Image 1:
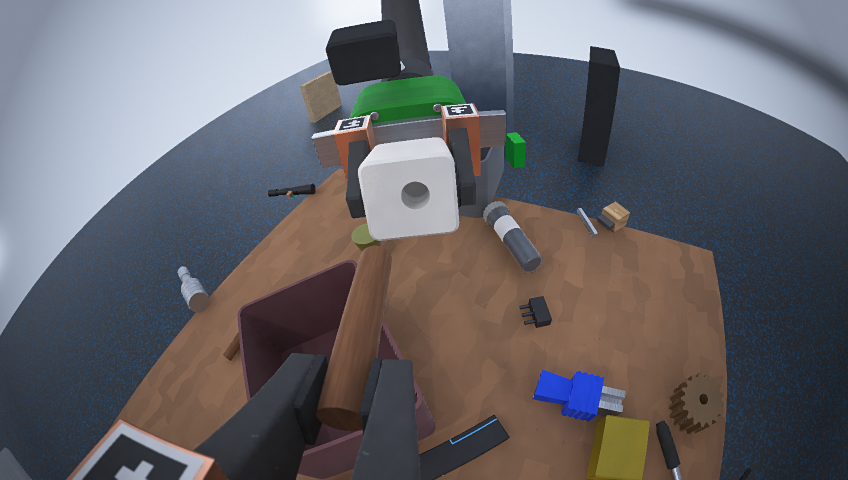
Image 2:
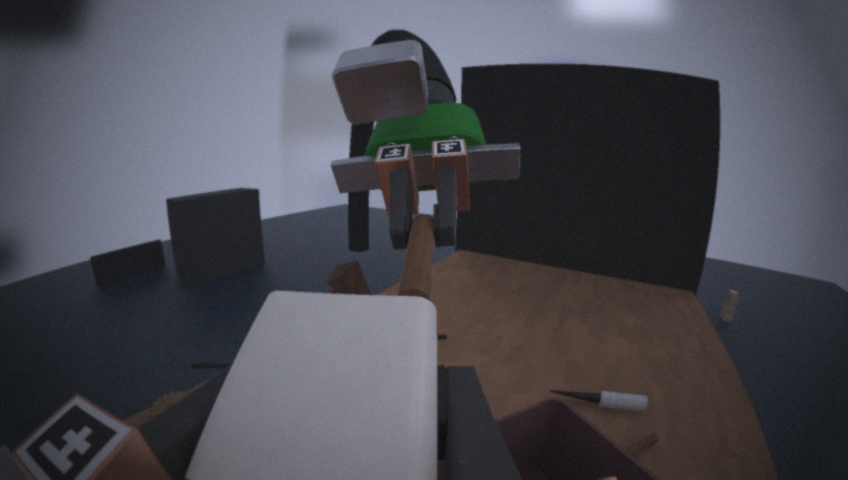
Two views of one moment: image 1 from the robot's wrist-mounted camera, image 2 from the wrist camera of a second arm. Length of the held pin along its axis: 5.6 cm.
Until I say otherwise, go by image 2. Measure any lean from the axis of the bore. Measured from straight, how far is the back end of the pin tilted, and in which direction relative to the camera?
4.2°, away from the camera
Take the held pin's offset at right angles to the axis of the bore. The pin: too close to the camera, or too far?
Too far
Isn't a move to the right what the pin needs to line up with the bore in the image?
No
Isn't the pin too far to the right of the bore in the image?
Yes
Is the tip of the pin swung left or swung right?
It's swung left.
